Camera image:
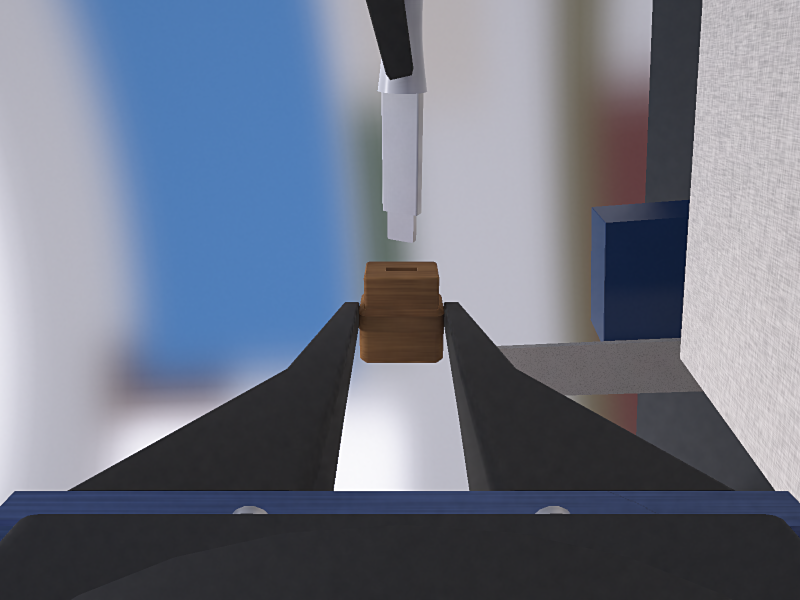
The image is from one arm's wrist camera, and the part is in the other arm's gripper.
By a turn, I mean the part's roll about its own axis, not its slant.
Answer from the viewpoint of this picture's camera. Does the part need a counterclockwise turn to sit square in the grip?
Yes
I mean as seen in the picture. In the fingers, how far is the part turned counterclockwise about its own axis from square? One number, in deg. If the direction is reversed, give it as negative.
-26
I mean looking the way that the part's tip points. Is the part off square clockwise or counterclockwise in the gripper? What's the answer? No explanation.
Clockwise
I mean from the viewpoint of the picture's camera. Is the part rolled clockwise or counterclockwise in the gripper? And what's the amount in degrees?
Clockwise, 26°
